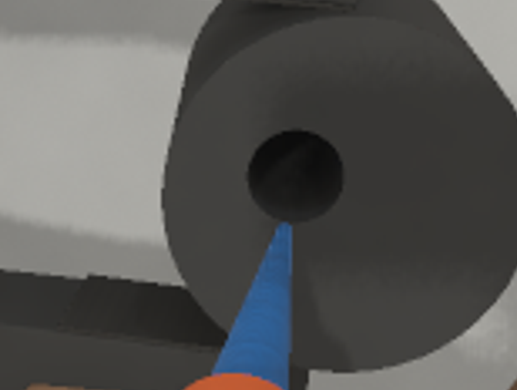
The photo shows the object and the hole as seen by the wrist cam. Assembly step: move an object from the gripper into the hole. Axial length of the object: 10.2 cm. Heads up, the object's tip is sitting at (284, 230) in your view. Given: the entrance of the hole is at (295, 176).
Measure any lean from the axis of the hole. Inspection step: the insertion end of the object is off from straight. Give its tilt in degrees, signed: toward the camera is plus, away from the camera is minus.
6°

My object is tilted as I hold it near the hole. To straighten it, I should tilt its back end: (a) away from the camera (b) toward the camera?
b

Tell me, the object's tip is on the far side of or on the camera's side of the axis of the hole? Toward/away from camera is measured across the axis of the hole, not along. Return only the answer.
far side

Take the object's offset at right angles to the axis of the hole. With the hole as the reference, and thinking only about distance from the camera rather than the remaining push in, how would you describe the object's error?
Further from the camera than the target

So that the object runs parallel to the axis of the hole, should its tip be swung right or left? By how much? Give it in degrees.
7° left

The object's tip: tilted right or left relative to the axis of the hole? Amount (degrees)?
7° right
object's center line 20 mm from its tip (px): (267, 304)
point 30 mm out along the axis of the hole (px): (303, 254)
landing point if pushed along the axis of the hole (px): (284, 222)
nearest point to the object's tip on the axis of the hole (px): (296, 183)
